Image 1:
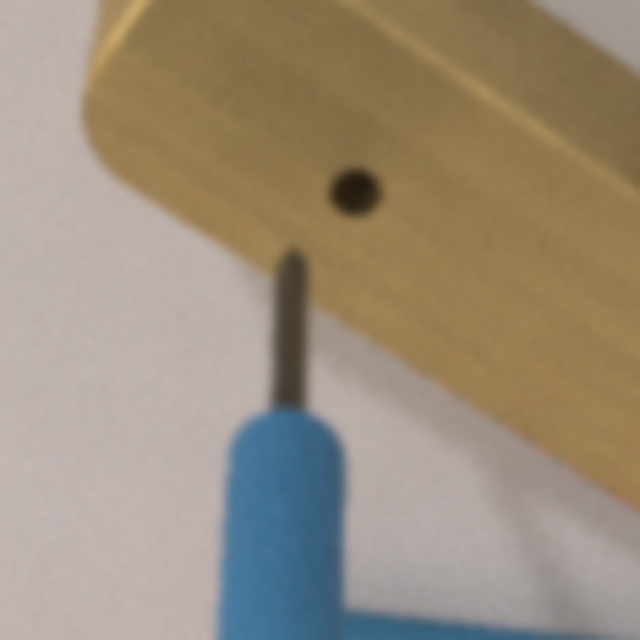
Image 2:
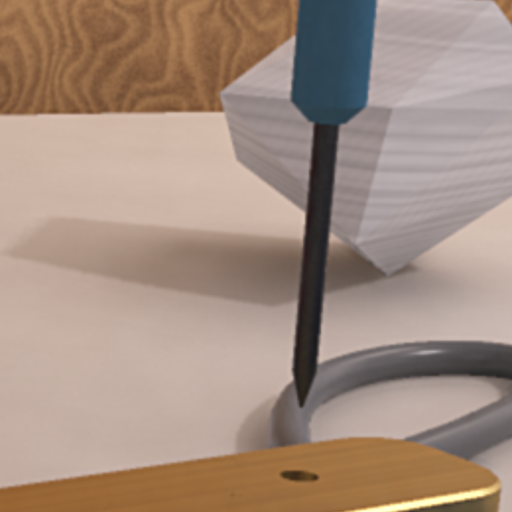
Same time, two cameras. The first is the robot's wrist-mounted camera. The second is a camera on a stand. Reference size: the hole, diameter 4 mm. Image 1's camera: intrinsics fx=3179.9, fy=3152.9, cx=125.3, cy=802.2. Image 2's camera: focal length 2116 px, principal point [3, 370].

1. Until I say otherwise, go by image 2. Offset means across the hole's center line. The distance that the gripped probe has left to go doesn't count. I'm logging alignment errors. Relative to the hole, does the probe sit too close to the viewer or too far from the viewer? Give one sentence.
It sits too far from the viewer.
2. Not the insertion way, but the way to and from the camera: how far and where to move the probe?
5 mm closer to the camera
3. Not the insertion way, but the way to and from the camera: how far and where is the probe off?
5 mm too far from the camera
